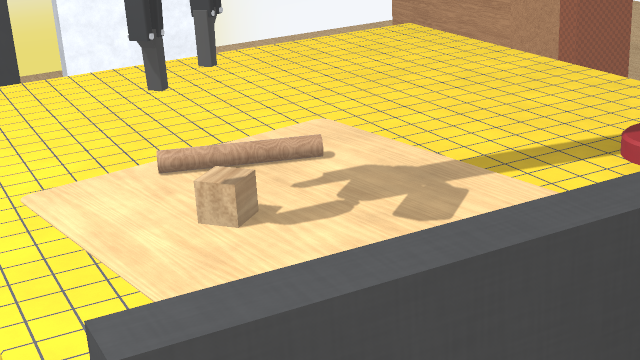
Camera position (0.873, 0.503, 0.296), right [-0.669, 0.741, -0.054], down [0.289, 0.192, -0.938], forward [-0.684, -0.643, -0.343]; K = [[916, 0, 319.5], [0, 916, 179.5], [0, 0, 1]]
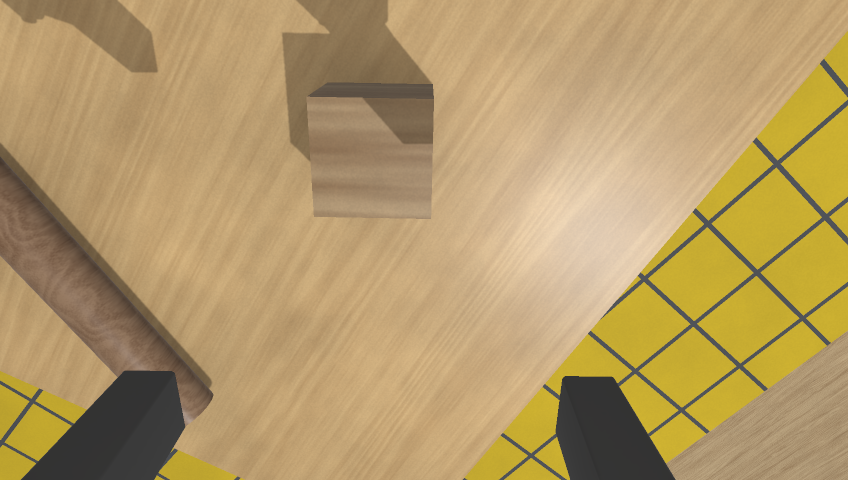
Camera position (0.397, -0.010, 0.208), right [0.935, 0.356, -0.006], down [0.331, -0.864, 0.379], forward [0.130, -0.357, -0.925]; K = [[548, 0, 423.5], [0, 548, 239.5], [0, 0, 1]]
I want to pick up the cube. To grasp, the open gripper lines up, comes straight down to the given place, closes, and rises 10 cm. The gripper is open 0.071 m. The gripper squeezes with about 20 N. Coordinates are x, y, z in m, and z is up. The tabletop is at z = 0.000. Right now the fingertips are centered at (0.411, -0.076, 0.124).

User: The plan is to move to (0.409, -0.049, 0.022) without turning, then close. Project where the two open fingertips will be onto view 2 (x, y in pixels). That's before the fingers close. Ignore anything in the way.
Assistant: (315, 142) and (523, 144)

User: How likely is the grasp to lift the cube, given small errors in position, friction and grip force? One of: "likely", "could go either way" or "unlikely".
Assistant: could go either way
